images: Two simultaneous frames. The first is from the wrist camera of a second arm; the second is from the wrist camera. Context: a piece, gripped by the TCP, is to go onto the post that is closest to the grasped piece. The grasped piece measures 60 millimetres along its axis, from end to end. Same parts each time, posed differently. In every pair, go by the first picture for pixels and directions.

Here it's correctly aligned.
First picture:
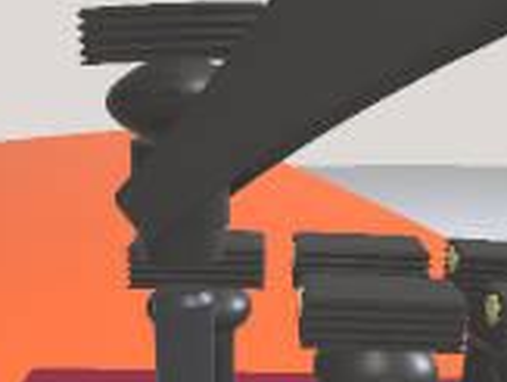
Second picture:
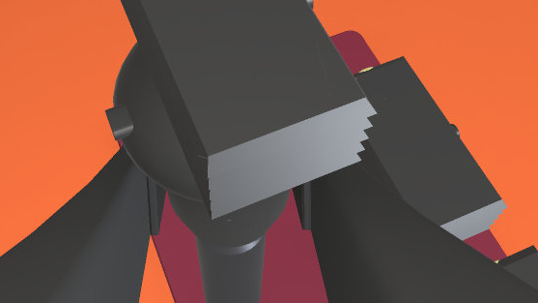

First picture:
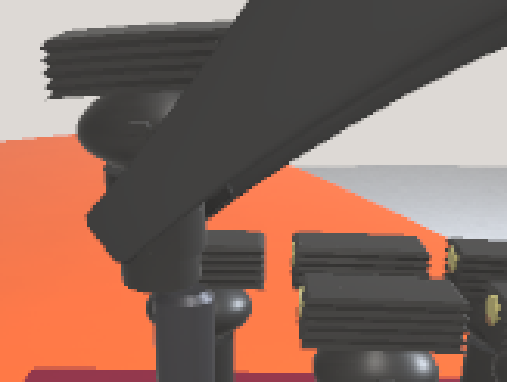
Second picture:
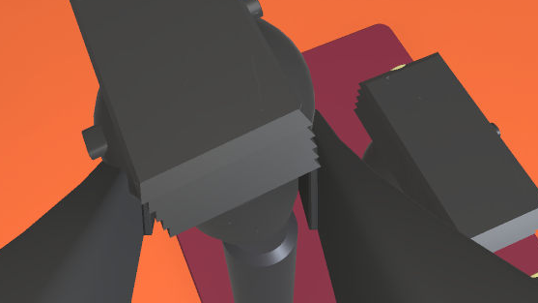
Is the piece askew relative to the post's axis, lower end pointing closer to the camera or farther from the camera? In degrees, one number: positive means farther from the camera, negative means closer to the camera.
7
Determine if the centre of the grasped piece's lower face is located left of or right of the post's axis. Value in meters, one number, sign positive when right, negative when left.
-0.005
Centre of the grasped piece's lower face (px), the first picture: (162, 276)
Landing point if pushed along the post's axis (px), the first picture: (162, 289)
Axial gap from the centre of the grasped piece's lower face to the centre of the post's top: 0.003 m
